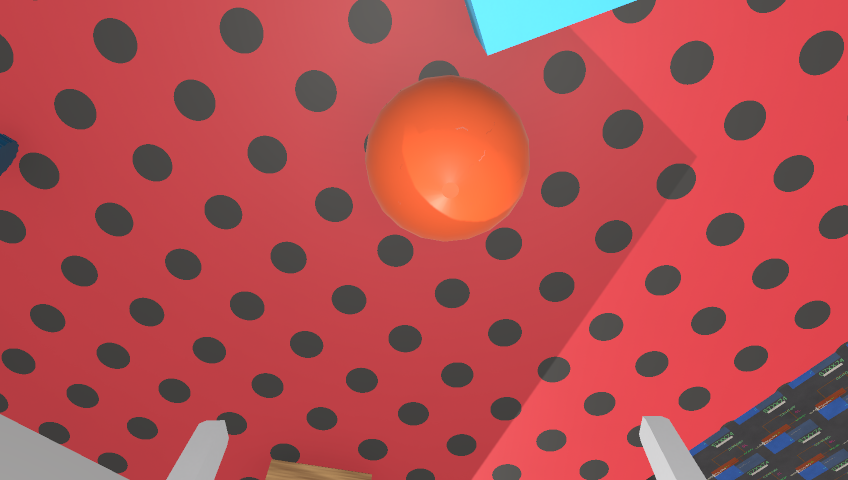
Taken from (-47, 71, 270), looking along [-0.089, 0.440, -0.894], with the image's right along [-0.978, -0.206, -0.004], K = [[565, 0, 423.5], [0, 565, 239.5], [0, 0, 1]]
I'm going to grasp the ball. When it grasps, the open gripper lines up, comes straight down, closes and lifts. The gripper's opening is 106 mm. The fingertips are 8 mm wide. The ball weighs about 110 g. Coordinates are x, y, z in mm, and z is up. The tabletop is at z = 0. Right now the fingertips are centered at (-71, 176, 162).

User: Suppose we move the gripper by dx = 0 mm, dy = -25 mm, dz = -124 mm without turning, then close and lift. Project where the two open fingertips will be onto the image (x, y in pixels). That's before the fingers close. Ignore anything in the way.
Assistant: (320, 174) and (565, 170)

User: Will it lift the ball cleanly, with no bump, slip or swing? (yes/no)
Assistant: yes
